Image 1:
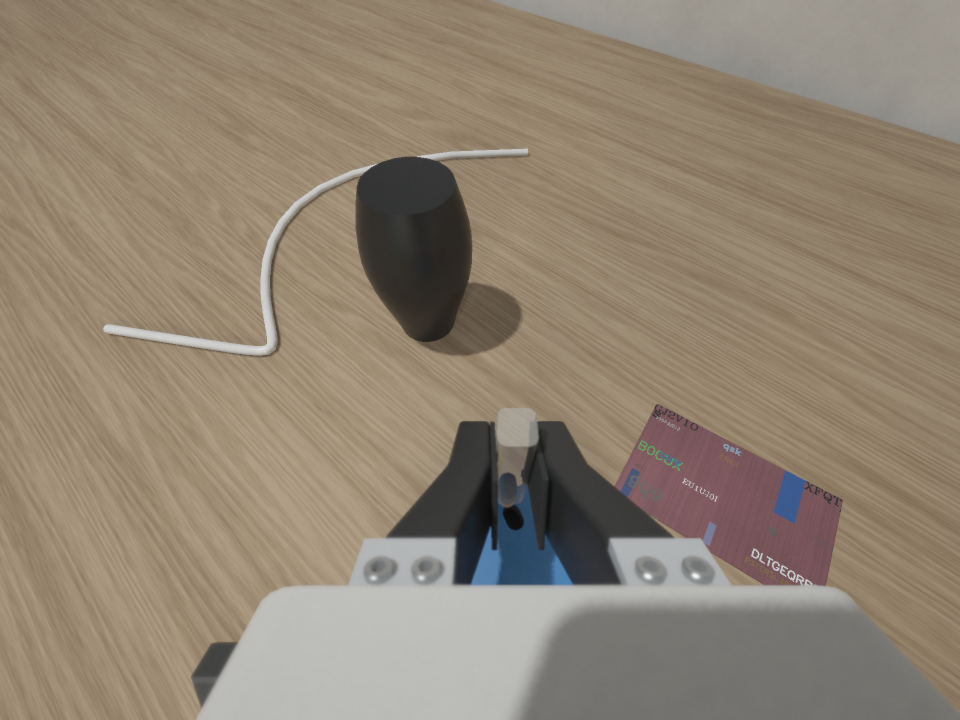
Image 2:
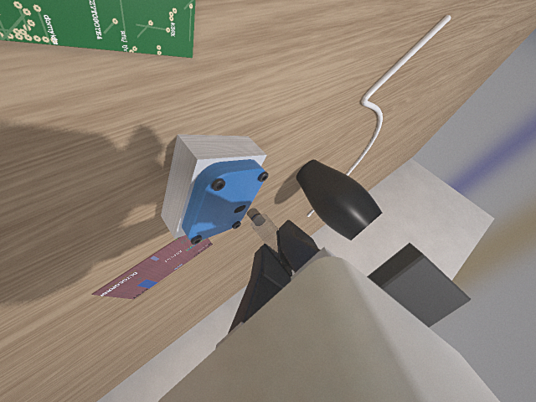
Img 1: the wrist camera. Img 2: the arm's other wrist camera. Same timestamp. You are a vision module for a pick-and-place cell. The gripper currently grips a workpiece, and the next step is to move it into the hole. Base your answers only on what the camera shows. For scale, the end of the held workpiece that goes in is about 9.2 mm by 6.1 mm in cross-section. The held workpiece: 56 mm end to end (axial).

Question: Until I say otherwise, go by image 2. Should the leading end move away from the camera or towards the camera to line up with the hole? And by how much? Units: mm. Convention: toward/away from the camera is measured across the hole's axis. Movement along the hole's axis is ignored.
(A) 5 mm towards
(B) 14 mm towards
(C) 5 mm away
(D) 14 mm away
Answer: A
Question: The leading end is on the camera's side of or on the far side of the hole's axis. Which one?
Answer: far side
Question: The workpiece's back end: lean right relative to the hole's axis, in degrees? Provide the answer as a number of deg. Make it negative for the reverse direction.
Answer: 0
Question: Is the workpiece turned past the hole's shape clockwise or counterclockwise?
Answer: clockwise
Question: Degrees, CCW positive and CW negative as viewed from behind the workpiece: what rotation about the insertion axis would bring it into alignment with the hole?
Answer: 23°
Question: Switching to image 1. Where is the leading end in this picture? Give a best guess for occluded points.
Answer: [506, 495]
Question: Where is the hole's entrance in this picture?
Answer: [513, 517]
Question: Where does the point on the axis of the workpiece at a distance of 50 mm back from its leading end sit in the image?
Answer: [515, 436]
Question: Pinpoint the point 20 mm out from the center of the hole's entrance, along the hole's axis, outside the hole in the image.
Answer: [517, 501]
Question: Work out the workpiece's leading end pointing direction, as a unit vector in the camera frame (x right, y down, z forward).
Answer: [0.00, 0.58, 0.81]
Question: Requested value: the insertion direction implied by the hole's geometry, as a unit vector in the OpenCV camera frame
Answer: [0.00, 0.56, 0.83]
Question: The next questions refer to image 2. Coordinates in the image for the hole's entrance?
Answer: [239, 209]
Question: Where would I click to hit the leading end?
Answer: [251, 211]
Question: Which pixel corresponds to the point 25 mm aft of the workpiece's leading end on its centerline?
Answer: [275, 239]
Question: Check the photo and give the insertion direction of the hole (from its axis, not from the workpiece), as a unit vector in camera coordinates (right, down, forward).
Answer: [-0.61, -0.70, 0.37]
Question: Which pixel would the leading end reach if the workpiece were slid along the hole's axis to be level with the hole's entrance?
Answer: [247, 207]
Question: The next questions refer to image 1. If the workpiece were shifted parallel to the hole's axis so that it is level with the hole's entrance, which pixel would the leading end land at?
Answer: [506, 498]
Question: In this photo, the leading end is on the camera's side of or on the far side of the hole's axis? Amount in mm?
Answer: far side, 6 mm
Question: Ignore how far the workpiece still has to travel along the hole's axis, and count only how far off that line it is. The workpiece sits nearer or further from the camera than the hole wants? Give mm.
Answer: Further, 6 mm.
